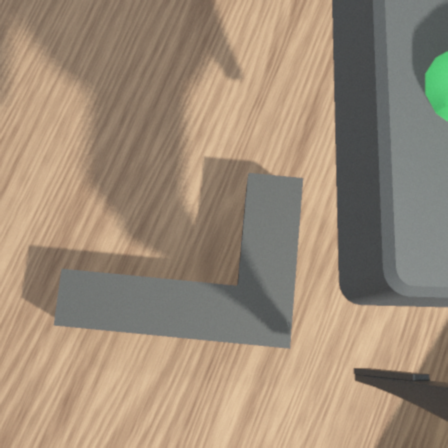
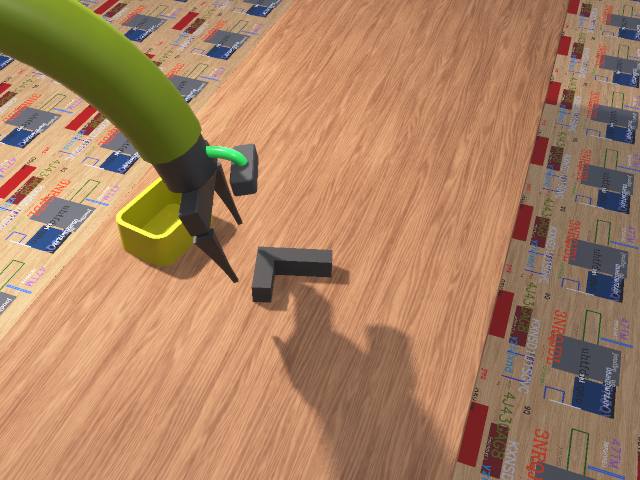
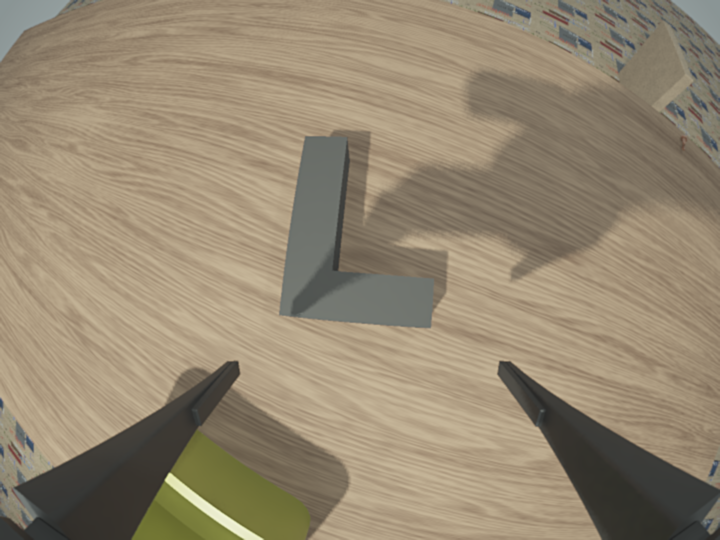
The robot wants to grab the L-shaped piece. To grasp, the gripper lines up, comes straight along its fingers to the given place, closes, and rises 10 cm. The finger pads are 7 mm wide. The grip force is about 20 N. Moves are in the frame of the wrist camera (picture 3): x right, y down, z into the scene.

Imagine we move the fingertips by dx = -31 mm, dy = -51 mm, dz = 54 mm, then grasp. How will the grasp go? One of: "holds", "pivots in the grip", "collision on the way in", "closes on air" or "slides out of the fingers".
holds

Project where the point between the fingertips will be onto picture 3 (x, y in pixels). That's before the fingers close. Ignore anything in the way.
(309, 250)

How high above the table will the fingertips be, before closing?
23 mm

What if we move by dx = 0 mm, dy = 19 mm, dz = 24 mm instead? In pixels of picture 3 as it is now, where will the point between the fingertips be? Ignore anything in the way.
(367, 394)

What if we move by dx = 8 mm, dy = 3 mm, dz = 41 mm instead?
(381, 353)

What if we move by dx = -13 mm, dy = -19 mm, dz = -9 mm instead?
(333, 329)

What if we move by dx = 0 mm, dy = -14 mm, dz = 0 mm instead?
(368, 337)

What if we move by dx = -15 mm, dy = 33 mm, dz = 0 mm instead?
(332, 444)

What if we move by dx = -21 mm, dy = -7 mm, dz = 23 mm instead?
(320, 342)

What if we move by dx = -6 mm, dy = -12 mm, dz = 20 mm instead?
(354, 331)
